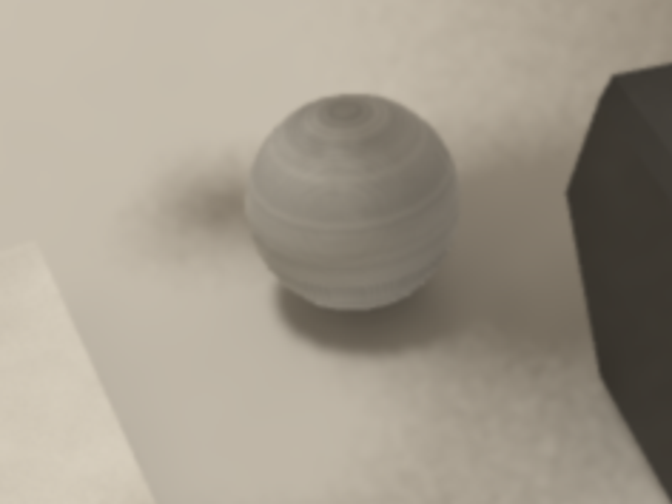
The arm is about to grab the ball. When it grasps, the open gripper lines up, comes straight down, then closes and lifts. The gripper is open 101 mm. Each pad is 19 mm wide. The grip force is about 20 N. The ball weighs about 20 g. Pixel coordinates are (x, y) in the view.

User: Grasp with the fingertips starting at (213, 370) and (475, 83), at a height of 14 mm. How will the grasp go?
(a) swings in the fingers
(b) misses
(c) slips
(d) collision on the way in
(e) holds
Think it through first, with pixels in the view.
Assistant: Way in: clear.
The fingers overlap it by 26 mm from their tips.
Width at the pads: 40 mm
Once gripped, the pads press on it head-on.
Weight: about 20 g
Center of mass: (353, 201), 2 mm horizontally from the middle of where it's gripped
The pads can hold that.
Answer: e
